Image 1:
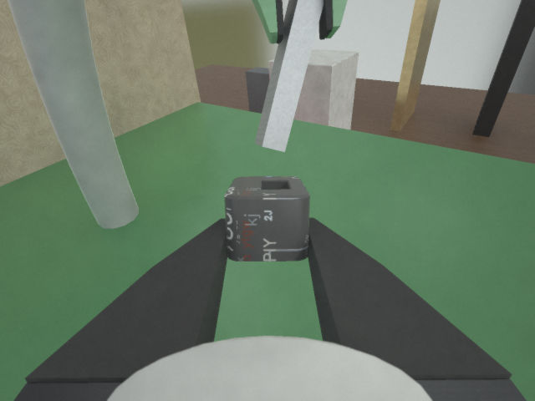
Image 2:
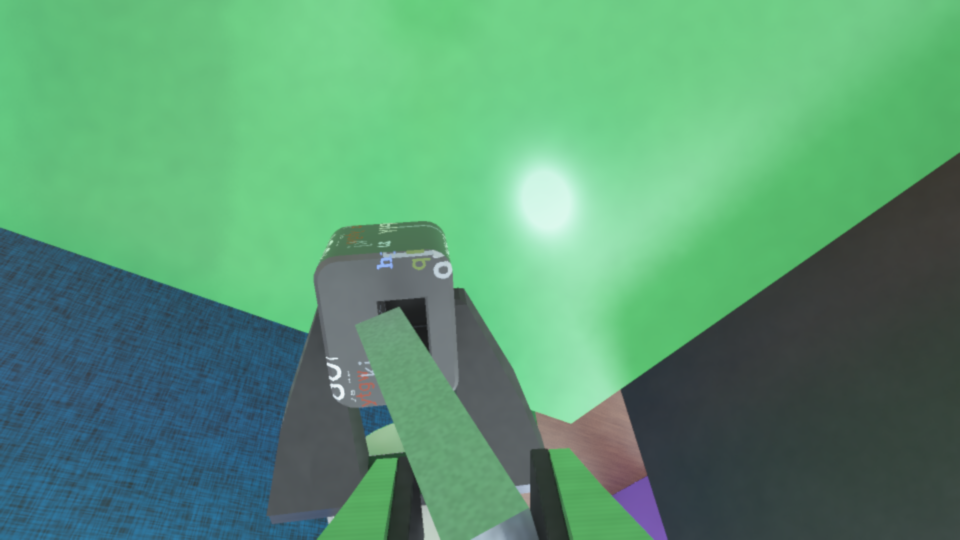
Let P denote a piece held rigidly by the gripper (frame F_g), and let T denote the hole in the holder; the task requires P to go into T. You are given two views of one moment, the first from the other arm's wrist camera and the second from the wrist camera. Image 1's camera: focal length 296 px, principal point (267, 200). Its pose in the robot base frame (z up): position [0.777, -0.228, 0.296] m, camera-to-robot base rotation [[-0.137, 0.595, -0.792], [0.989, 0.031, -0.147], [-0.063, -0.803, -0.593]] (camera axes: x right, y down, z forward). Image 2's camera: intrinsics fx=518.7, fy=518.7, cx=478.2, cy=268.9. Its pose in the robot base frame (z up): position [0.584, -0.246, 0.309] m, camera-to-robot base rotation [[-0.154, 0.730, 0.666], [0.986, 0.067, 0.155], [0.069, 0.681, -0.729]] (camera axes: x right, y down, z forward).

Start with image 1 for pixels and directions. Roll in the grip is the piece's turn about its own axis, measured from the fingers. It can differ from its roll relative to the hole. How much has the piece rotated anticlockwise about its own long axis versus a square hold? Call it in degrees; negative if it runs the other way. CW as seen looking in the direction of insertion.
13
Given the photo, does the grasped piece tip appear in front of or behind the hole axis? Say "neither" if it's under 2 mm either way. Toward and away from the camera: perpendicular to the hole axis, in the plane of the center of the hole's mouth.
Behind
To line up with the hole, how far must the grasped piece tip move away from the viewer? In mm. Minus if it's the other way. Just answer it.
-4.7
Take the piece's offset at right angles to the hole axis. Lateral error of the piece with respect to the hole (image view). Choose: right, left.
Left
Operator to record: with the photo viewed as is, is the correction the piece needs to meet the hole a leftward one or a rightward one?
Rightward
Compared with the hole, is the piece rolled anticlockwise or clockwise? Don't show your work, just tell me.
Anticlockwise
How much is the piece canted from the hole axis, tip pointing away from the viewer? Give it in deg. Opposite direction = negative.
-3
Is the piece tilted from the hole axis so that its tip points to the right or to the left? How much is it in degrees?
Left, 14 degrees
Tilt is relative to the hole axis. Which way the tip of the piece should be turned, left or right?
It should be turned to the right.
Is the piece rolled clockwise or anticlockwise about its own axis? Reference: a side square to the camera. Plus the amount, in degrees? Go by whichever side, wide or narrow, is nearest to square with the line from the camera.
Anticlockwise, 14 degrees
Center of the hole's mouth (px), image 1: (275, 184)
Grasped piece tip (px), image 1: (269, 147)
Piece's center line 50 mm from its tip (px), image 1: (301, 15)
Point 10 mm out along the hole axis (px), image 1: (275, 159)
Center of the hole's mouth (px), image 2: (404, 333)
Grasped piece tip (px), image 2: (389, 348)
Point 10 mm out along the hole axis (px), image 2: (403, 355)
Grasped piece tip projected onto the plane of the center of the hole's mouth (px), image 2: (392, 316)
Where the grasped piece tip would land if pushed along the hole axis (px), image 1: (269, 182)
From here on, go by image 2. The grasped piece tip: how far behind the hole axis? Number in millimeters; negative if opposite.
-4.4
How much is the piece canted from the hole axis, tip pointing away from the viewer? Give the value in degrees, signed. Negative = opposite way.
4
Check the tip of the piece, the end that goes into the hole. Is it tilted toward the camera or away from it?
Away from it
